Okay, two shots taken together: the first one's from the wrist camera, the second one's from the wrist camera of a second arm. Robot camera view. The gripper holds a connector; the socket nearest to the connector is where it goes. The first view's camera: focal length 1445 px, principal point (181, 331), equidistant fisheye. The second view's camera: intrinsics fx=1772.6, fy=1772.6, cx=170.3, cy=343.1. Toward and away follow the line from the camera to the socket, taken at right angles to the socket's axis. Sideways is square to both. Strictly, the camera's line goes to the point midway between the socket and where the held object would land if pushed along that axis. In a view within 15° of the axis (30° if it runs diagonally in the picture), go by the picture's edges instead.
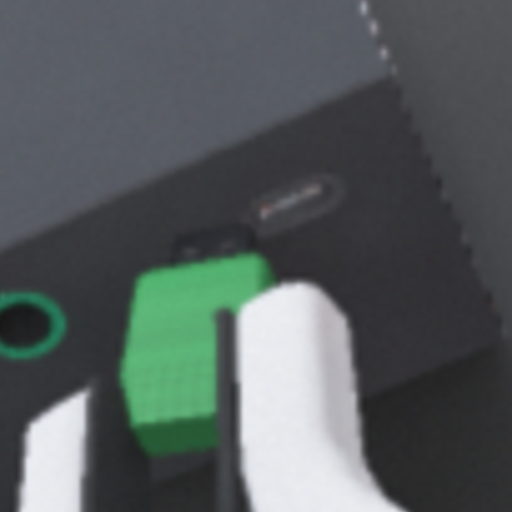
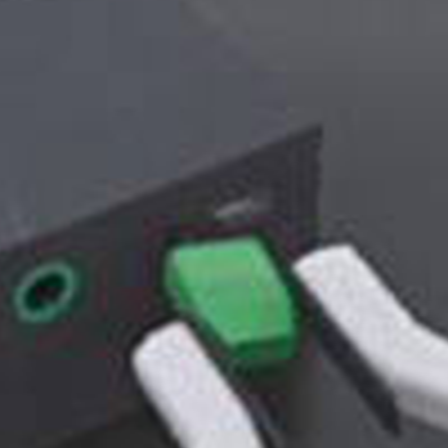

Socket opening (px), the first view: (292, 205)
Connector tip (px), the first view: (215, 235)
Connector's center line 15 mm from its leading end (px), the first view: (201, 345)
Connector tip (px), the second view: (193, 229)
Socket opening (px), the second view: (238, 212)
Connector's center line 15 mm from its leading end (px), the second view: (231, 298)
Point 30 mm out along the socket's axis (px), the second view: (369, 335)
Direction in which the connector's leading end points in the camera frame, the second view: [-0.32, -0.64, 0.70]
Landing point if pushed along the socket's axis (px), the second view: (188, 225)
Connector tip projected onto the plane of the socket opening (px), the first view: (214, 229)

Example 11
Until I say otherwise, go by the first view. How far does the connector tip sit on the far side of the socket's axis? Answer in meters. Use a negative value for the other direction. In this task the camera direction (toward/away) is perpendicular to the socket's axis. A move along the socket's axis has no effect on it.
0.0005

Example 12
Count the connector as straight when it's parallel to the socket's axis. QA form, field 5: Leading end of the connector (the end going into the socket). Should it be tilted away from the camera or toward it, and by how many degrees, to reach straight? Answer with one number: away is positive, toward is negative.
3°

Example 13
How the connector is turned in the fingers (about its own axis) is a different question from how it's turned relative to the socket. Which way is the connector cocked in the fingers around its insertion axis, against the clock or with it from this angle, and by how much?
With the clock, 19°

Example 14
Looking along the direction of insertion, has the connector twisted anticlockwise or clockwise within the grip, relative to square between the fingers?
clockwise

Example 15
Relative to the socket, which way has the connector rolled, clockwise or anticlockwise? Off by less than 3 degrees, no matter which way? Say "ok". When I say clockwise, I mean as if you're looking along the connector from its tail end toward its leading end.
Clockwise

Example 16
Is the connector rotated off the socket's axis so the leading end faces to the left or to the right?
Right

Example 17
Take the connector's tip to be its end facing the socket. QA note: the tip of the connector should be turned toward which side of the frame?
Left

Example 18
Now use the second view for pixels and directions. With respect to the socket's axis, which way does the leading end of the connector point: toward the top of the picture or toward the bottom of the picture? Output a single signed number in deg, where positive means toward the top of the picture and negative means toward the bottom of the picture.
11

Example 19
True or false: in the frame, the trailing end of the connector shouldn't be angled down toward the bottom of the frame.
True

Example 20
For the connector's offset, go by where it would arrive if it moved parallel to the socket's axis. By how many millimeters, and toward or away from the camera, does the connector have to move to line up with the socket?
5.5 mm away from the camera.
